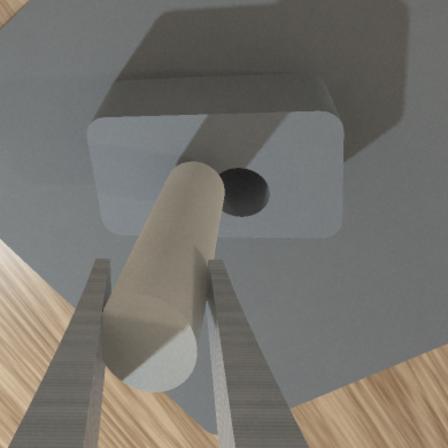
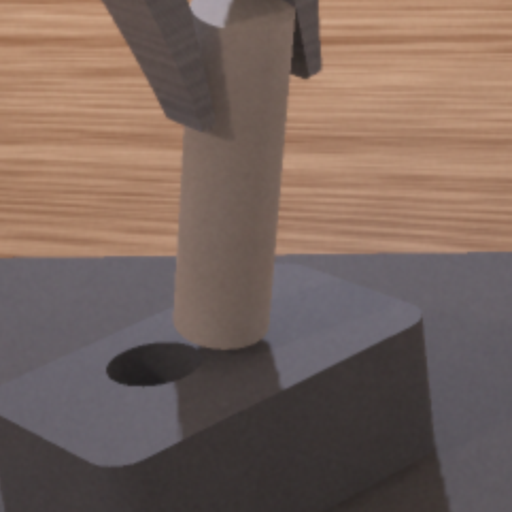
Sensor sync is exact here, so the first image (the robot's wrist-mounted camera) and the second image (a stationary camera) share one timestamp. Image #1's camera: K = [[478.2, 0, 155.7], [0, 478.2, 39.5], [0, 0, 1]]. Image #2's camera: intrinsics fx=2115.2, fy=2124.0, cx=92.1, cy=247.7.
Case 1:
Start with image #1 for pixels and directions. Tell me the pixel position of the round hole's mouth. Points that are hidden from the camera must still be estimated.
[239, 192]

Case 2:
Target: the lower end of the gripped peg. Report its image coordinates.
[194, 190]

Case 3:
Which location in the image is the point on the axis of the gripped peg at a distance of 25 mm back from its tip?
[185, 218]

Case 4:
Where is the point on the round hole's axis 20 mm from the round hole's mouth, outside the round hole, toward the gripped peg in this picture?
[240, 225]

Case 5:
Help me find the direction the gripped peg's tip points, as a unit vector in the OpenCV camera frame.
[0.21, -0.11, 0.97]

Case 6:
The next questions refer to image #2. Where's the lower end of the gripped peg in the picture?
[221, 321]

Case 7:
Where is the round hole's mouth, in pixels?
[154, 363]

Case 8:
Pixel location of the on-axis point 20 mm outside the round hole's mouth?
[143, 292]

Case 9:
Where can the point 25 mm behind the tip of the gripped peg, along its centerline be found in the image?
[227, 237]

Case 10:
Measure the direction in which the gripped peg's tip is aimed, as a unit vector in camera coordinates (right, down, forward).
[-0.03, 0.85, 0.53]

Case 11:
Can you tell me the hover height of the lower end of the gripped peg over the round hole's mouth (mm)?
6

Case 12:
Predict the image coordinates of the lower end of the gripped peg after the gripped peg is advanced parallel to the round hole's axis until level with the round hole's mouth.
[224, 344]

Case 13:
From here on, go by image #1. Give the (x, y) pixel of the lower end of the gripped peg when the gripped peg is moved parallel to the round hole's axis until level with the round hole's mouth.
[195, 180]

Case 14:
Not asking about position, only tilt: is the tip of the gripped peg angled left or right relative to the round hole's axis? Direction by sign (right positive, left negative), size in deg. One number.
4

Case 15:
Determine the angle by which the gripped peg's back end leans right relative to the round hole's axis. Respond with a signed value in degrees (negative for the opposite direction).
-4

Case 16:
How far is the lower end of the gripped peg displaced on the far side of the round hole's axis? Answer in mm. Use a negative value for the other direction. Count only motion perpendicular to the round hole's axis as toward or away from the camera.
-4

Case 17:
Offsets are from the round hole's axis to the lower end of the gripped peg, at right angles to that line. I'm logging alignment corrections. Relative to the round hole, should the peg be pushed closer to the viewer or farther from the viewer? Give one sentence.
It should be pushed farther from the viewer.

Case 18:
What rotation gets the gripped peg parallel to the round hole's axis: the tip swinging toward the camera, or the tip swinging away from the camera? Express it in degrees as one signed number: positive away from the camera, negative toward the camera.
-13

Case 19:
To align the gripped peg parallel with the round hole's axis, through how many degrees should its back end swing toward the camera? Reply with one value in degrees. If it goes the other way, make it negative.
-13
